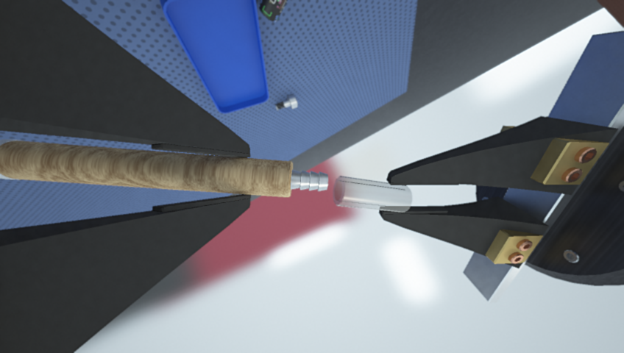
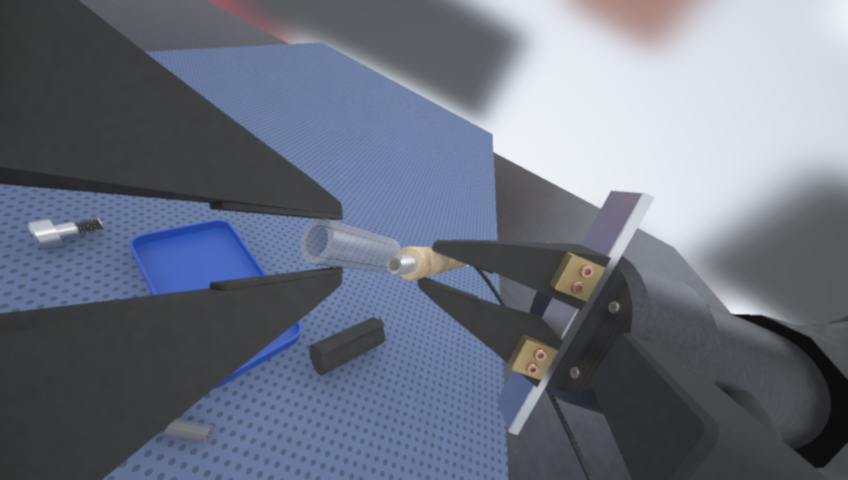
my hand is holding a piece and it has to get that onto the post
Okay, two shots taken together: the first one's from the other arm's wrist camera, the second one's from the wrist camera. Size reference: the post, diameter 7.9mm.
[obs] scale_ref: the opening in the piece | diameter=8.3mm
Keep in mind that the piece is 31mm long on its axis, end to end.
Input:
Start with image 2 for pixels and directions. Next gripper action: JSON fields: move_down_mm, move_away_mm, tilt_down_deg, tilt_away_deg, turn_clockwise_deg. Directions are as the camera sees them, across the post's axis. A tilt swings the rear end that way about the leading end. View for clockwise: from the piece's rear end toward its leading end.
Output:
{"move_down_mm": 3.5, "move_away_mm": 0.5, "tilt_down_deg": 9, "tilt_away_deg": -8, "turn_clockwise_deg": 0}
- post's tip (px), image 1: (326, 181)
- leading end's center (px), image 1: (338, 190)
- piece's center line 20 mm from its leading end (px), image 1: (381, 195)
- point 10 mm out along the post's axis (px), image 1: (351, 183)
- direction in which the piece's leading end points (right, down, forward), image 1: [-0.96, -0.13, -0.25]
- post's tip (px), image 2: (394, 265)
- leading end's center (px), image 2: (388, 256)
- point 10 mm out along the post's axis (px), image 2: (380, 267)
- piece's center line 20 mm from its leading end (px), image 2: (347, 247)
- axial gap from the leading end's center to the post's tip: 5.0 mm
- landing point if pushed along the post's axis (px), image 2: (394, 255)
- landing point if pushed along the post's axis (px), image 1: (325, 189)

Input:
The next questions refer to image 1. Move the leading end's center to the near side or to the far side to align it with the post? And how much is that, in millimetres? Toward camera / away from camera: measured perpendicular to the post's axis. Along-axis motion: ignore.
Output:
1.6 mm to the near side

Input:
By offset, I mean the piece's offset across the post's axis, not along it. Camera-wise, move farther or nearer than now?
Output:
Nearer
